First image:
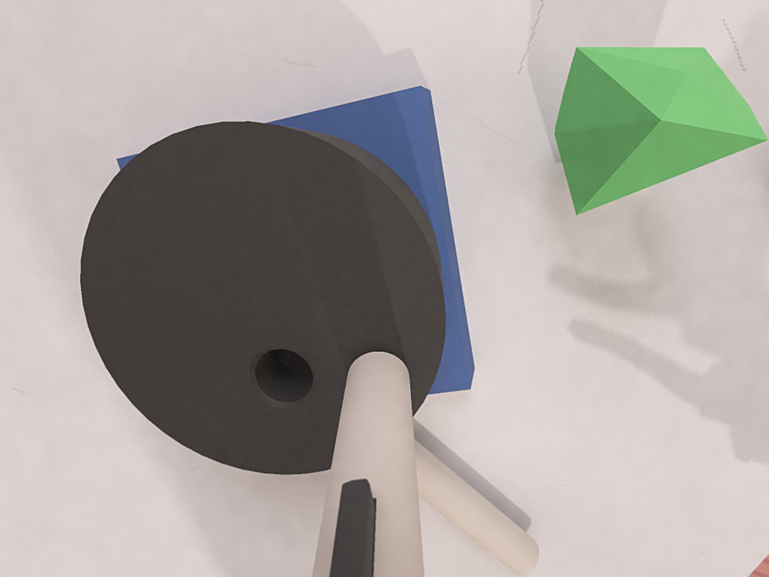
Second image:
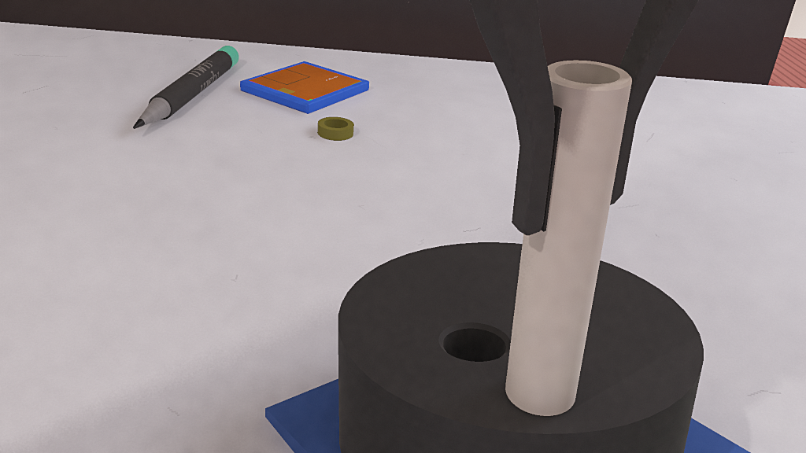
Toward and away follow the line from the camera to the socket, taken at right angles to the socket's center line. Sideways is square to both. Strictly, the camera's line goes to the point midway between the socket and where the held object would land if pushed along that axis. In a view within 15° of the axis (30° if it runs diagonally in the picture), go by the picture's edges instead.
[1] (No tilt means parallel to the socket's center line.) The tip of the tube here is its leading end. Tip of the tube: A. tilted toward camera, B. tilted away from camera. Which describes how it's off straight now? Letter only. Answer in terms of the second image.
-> B

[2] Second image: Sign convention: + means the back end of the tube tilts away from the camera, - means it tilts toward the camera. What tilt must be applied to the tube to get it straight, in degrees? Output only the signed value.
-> +5.5

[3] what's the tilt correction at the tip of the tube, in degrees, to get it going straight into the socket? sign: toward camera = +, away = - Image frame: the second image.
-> +5.5°

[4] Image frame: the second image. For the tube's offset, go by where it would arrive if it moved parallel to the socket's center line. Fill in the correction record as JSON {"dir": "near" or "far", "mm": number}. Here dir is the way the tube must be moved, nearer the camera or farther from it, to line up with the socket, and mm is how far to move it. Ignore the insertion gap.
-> {"dir": "far", "mm": 20}

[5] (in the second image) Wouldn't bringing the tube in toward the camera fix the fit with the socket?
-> No

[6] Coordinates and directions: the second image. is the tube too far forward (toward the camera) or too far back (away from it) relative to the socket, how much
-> too far forward, 20 mm

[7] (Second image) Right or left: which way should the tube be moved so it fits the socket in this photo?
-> left
